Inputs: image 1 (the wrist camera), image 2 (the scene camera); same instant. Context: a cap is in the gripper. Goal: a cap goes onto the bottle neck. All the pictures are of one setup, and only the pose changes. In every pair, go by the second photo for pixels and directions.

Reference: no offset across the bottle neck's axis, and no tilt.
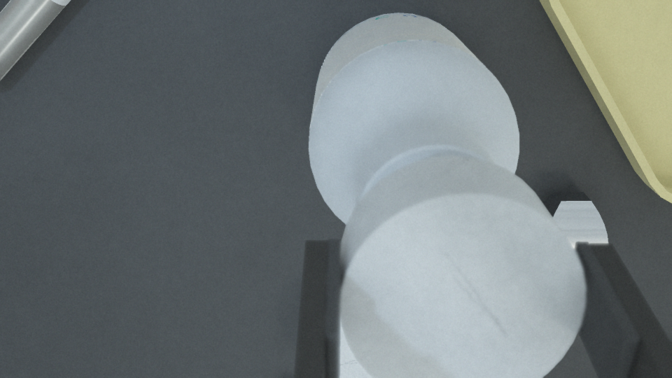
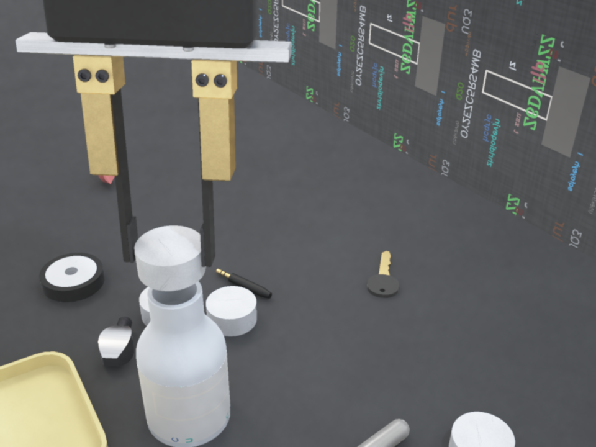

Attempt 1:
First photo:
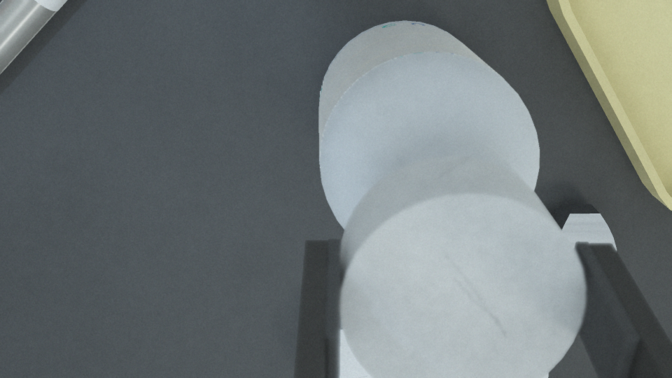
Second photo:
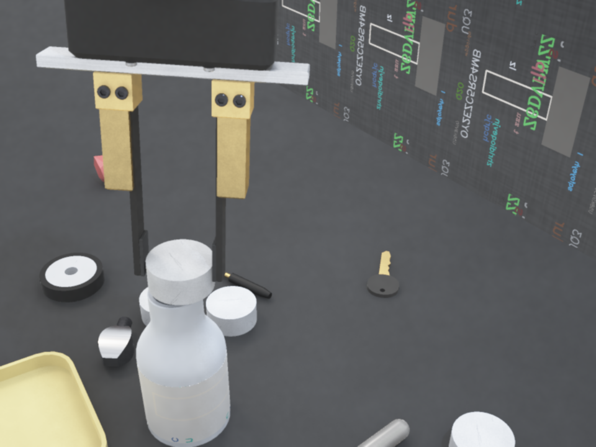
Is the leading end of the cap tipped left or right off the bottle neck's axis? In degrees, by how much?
left, 1.9 degrees

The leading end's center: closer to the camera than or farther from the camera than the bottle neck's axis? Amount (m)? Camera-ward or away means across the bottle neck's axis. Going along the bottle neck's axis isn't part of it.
closer, 0.003 m

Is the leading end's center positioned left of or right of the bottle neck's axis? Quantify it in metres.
right, 0.004 m

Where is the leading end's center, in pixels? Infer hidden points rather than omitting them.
(181, 283)

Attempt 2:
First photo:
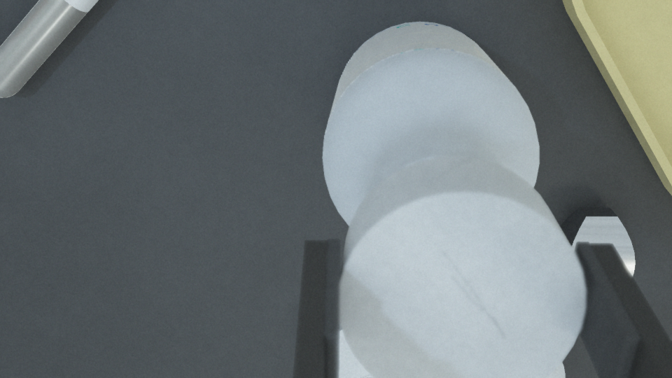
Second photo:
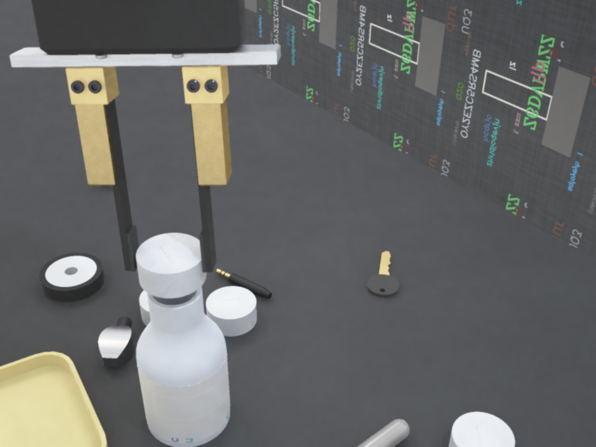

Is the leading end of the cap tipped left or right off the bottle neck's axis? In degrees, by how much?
left, 0.6 degrees

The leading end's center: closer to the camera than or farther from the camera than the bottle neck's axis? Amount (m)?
0.000 m

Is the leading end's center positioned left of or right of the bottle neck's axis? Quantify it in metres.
0.000 m

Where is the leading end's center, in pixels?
(173, 277)

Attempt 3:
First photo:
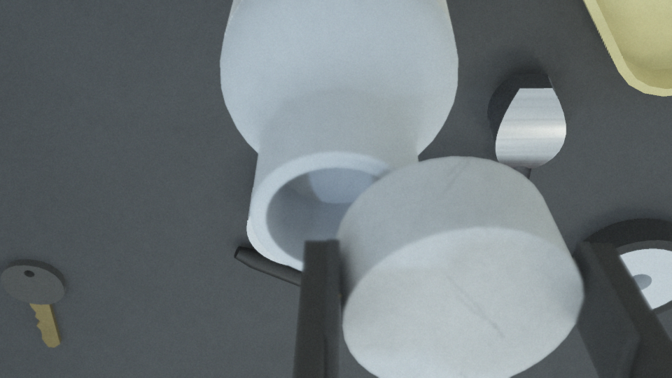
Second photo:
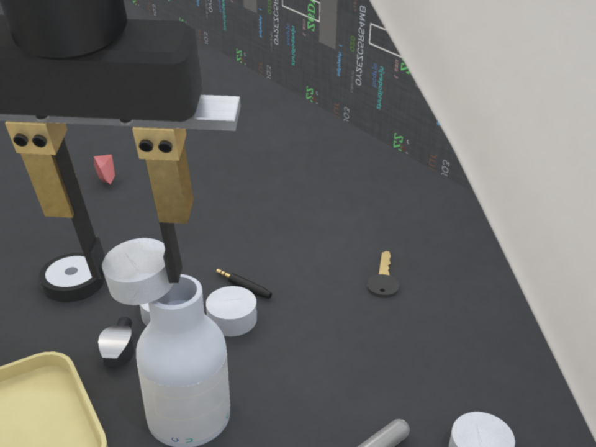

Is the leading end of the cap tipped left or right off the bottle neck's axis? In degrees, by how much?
right, 5.5 degrees

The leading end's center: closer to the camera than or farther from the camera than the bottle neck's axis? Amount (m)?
farther, 0.006 m

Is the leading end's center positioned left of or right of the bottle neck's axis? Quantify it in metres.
left, 0.016 m

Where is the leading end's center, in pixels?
(142, 282)
